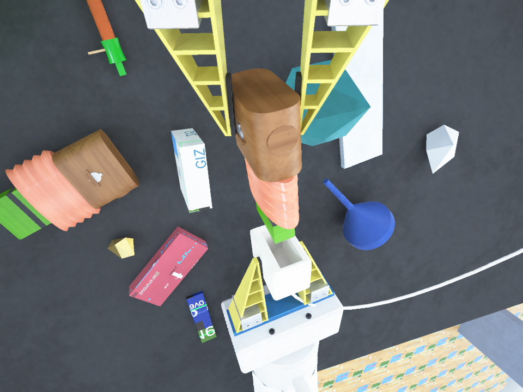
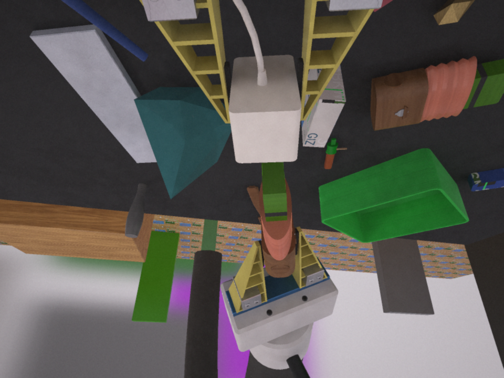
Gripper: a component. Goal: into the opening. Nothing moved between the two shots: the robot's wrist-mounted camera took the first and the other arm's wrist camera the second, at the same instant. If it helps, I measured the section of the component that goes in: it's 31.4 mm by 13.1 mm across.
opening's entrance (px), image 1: (281, 245)
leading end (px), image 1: (275, 223)
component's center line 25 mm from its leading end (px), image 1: (271, 195)
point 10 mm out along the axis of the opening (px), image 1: (280, 236)
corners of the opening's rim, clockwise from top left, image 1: (261, 232), (281, 225), (303, 260), (280, 268)
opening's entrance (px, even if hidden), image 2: (264, 136)
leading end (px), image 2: (273, 174)
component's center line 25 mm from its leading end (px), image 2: (275, 200)
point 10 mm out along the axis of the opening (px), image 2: (264, 150)
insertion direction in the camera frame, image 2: [-0.06, -0.64, -0.76]
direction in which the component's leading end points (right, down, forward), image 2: [-0.11, -0.65, -0.76]
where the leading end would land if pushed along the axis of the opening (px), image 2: (273, 138)
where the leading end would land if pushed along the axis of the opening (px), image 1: (276, 249)

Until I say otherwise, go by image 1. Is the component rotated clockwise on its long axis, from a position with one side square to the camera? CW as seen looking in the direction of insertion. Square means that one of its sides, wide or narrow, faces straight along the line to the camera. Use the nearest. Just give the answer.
no

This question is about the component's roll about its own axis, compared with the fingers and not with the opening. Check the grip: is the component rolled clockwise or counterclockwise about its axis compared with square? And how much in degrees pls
21° counterclockwise

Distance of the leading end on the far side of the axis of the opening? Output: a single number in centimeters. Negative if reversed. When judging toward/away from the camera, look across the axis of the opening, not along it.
-0.39

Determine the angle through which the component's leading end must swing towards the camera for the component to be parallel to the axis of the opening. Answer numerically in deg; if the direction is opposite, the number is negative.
+1

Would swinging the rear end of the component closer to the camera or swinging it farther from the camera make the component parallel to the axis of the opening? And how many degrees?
1° farther

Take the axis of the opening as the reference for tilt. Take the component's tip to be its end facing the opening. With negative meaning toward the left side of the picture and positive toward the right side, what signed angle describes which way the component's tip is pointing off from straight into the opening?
+3°

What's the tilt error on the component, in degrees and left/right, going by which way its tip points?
3° right

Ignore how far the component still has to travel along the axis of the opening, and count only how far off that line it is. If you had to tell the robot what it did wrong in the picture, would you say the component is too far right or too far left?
I'd say it's too far left.

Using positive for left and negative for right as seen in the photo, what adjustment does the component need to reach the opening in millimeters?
-3.3 mm

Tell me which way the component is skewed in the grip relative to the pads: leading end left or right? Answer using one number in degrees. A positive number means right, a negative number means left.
+5
